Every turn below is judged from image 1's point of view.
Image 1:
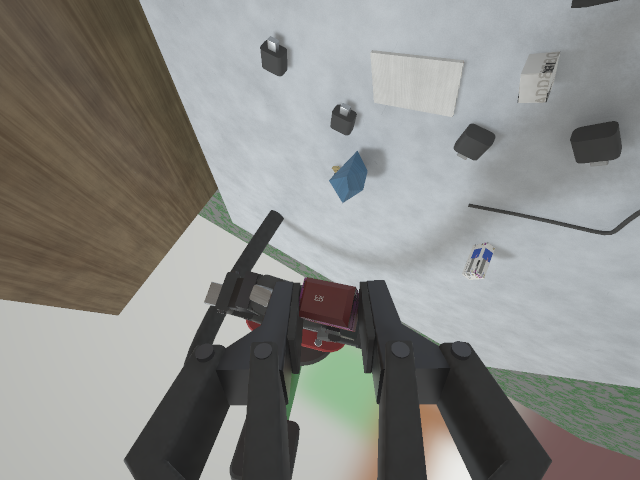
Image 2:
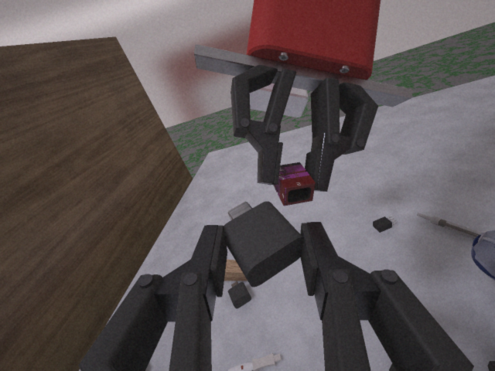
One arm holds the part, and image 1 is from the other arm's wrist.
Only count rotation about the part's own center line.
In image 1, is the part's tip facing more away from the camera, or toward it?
Toward
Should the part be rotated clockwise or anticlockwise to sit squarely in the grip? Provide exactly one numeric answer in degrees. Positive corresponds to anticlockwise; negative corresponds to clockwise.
7
